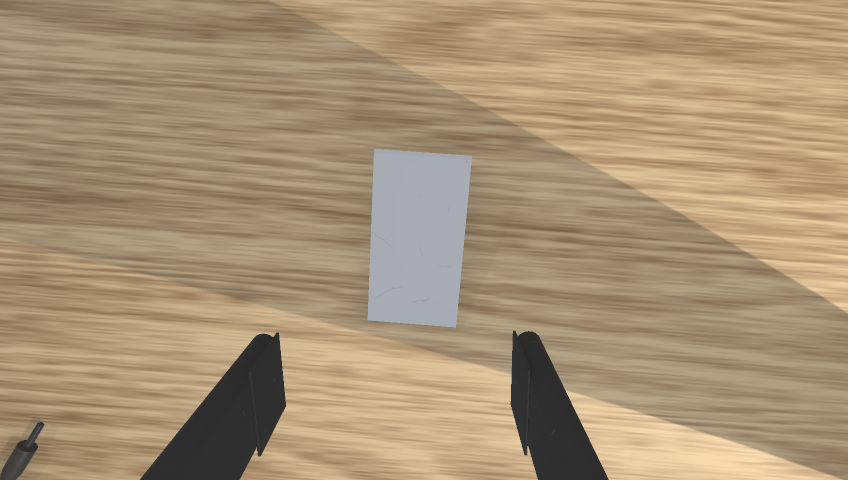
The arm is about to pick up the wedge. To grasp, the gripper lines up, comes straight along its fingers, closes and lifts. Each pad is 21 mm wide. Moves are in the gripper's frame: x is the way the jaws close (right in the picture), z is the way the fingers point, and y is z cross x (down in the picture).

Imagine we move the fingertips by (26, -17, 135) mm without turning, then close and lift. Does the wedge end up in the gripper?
No
